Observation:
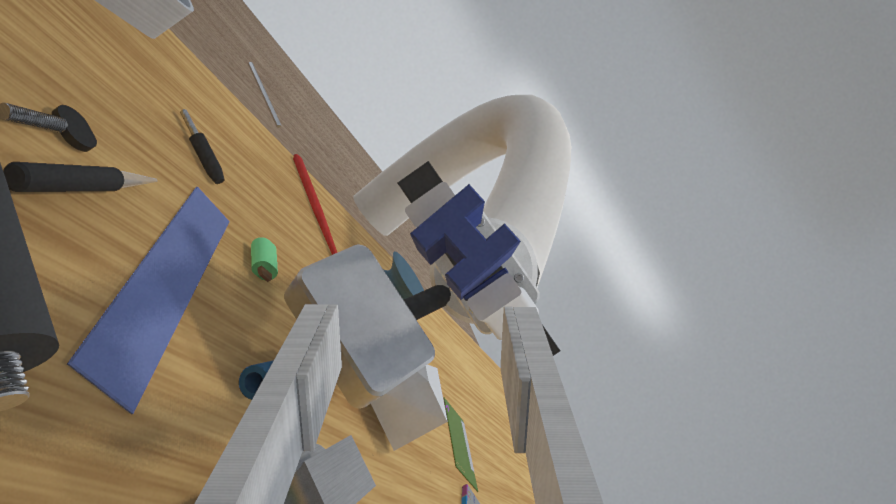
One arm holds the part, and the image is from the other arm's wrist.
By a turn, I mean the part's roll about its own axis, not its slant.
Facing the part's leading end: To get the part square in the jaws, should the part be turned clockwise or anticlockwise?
Clockwise
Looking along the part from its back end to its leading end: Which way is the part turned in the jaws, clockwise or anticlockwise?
Clockwise
